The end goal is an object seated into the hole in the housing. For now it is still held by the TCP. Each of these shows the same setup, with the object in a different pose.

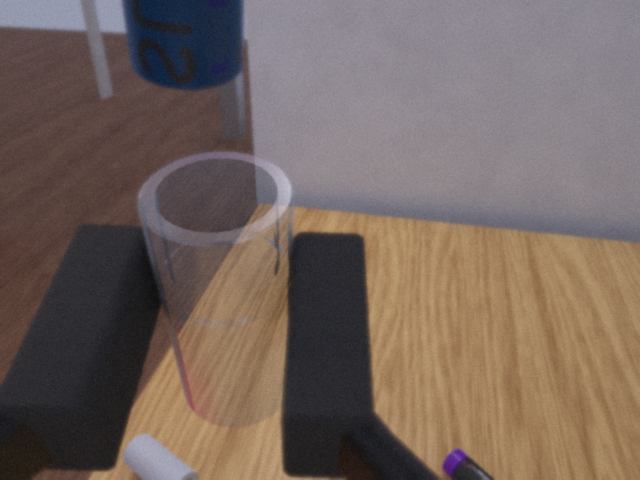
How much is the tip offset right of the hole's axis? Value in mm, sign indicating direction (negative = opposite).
-2

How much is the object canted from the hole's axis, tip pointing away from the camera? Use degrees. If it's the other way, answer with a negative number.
5

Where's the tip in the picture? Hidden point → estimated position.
[188, 63]

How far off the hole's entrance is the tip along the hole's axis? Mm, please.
16 mm

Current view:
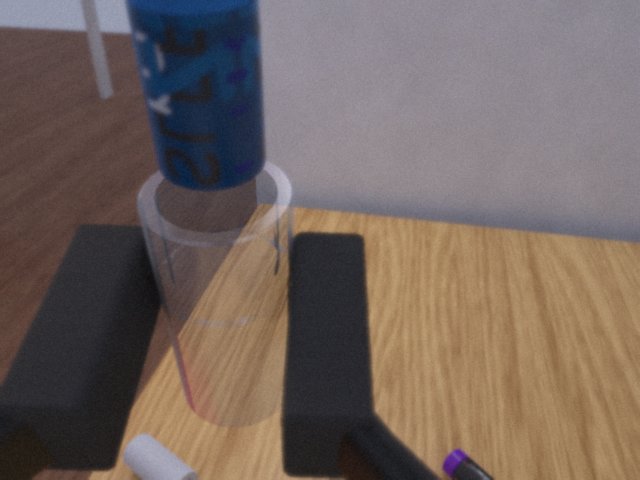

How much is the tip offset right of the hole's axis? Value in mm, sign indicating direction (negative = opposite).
0

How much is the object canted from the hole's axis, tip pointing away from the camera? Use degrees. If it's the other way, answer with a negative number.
0

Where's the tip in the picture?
[213, 161]

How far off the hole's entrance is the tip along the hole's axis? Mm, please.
5 mm

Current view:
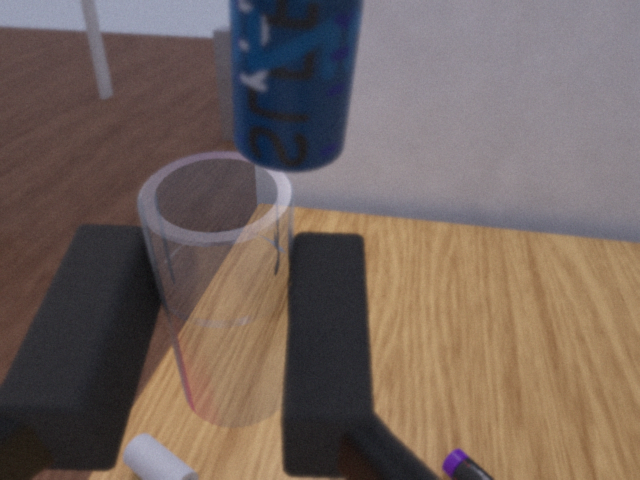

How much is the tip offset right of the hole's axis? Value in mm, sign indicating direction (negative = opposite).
10

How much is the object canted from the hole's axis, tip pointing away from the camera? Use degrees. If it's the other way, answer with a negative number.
3

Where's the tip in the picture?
[289, 140]

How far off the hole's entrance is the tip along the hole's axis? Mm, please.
9 mm

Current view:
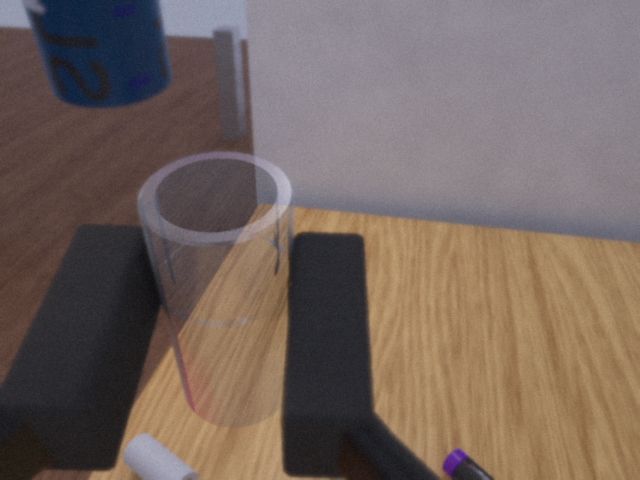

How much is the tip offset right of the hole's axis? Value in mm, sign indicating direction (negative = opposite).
-11

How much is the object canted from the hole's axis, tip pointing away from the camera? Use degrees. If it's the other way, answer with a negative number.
0

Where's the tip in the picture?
[113, 82]

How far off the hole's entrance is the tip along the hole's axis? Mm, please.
15 mm

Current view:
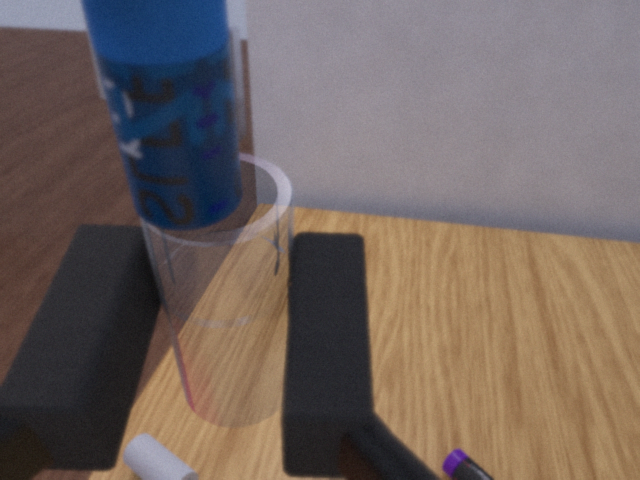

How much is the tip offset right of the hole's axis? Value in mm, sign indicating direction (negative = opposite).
-4

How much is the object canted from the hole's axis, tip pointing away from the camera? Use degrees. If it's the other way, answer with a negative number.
0

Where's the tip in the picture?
[189, 197]

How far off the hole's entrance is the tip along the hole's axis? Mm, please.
2 mm

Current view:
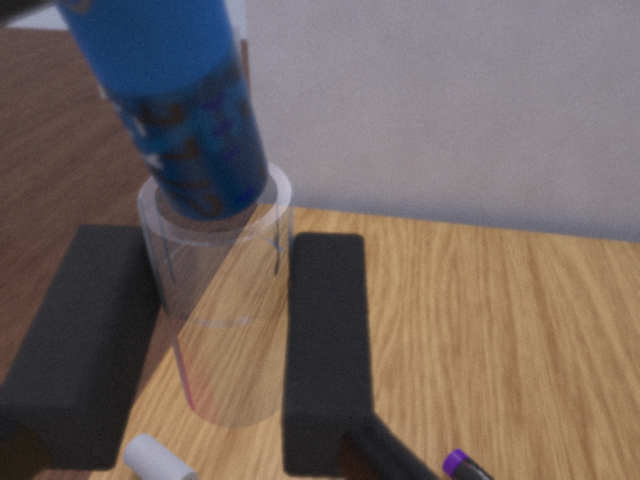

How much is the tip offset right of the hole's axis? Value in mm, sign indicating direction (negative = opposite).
0

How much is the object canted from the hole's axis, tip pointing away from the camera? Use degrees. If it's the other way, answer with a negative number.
15

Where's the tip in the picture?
[216, 178]

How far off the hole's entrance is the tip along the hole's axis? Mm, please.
4 mm

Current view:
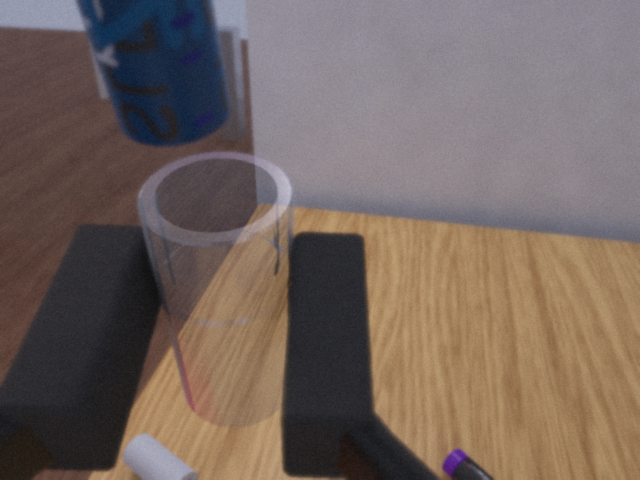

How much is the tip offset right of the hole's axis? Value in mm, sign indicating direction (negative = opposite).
-4

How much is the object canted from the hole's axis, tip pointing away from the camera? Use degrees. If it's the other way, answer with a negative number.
4

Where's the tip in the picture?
[176, 115]

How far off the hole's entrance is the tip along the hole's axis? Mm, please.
11 mm

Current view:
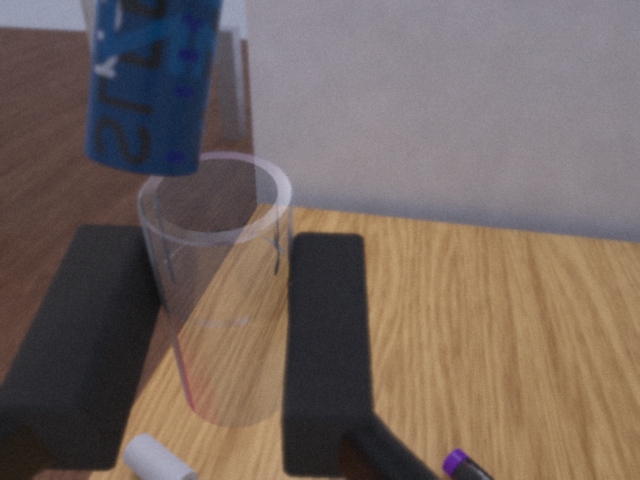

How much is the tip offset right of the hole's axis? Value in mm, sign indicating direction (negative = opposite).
-9

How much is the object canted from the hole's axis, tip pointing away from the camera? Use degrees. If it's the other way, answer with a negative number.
-20

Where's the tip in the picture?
[143, 162]

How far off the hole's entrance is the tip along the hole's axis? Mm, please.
6 mm
